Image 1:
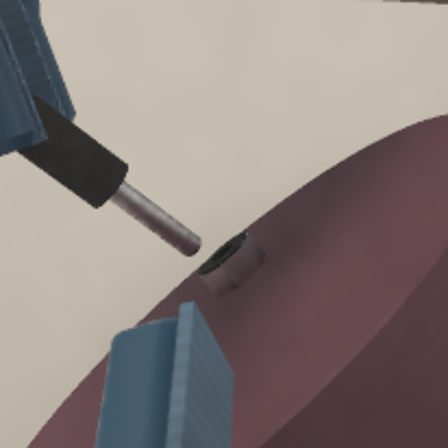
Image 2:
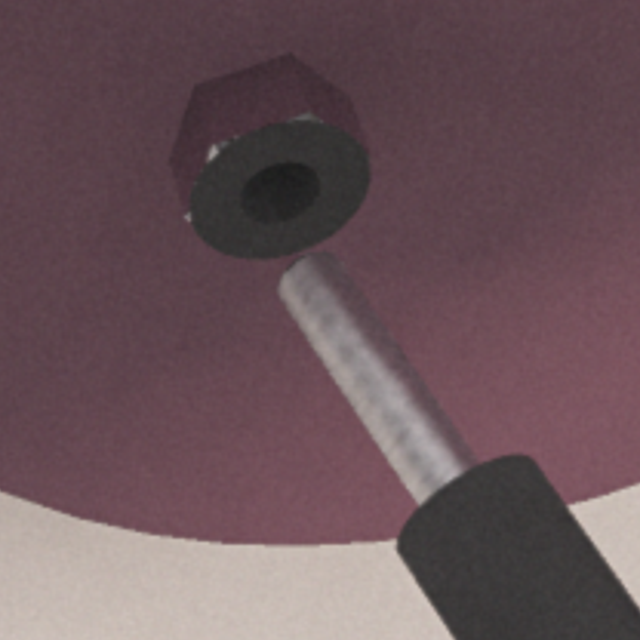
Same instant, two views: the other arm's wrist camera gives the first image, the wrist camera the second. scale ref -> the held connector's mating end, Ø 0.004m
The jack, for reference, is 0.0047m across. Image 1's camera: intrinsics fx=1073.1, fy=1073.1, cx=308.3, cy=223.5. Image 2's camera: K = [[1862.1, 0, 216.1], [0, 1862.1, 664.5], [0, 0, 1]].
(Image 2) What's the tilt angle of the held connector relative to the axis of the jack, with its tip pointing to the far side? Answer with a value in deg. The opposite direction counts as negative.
-7.3

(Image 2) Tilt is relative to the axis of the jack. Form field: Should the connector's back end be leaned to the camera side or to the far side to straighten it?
The back end should be leaned 7.3° to the camera side.

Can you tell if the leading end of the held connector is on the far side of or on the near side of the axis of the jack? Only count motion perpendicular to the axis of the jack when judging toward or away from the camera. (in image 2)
Far side

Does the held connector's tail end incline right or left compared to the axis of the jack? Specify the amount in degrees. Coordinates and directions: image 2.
Right, 14.0°

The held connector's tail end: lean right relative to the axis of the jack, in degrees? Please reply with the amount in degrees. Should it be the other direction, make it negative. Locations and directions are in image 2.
+14.0

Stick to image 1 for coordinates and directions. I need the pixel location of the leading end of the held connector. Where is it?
(196, 249)

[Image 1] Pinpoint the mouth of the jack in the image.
(222, 253)

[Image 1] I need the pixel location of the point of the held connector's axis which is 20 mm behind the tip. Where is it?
(101, 178)

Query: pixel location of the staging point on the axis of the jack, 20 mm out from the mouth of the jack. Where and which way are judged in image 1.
(142, 162)

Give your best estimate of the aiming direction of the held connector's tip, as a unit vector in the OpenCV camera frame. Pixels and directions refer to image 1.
[0.71, 0.57, 0.41]

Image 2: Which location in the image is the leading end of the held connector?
(303, 270)

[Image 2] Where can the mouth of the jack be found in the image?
(279, 192)

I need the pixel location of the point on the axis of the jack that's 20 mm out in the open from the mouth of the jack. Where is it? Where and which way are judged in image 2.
(370, 473)

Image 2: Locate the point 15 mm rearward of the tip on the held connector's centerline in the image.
(438, 467)

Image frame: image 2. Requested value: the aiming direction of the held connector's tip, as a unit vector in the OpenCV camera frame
[-0.47, -0.79, 0.39]

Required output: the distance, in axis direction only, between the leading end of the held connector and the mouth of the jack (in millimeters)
3.3 mm

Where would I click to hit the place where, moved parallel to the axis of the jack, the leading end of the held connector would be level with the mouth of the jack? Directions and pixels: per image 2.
(289, 228)

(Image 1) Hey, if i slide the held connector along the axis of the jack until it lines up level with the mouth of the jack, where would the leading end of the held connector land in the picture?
(208, 263)

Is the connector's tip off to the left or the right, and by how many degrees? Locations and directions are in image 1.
The right, 11.0°
